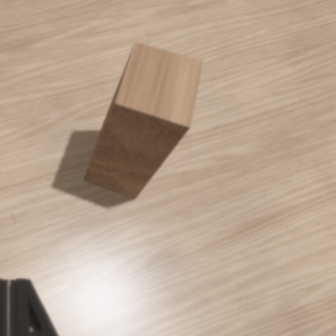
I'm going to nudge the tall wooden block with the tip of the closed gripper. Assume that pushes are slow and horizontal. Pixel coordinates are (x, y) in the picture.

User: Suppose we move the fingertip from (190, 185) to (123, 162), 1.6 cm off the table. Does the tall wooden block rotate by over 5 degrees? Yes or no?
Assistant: Yes
